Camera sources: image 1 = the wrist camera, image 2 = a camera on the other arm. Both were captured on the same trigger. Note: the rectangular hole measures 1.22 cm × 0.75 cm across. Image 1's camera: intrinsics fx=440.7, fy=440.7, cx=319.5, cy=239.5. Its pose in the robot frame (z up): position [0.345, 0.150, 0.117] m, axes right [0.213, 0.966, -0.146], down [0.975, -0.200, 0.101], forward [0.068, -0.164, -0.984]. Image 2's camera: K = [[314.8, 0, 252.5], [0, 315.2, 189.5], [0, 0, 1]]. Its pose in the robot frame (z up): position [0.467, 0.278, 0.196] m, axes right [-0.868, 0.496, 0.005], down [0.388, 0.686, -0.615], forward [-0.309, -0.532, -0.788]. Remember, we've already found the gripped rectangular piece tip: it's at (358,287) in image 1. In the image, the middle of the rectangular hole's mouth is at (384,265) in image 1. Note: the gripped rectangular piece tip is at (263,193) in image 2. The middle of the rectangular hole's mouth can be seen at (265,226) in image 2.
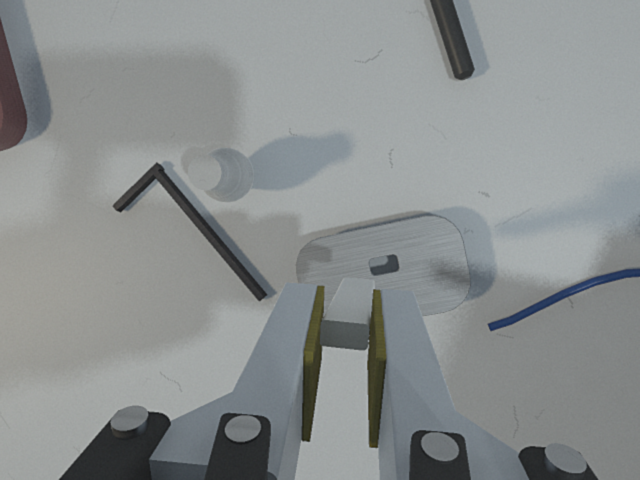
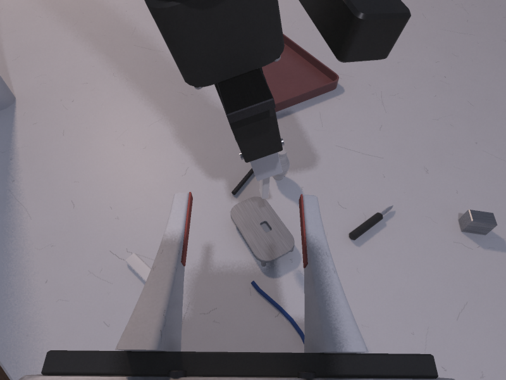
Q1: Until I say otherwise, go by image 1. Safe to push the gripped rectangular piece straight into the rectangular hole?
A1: No. Twist the gripped rectangular piece 16 degrees anticlockwise, as seen from its tail end. Move the gripped rectangular piece 8 mm to the right and 1 mm toward the top of the picture. Then guide it straight in.
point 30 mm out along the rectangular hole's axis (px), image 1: (383,278)
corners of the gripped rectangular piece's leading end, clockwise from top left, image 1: (342,276), (374,279), (373,297), (341,294)
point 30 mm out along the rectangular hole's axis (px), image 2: (267,209)
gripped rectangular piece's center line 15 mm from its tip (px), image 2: (264,183)
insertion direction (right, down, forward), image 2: [-0.01, 0.62, 0.79]
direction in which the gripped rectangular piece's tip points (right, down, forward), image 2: [-0.01, 0.62, 0.79]
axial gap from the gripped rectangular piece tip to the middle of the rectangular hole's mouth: 43 mm
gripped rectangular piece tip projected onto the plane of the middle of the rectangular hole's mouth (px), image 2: (262,219)
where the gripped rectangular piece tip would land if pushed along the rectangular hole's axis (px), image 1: (364,266)
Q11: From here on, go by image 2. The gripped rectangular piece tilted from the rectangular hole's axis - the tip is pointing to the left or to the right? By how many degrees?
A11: 0 degrees
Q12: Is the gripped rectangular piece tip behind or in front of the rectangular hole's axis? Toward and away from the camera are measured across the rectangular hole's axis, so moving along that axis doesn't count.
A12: behind
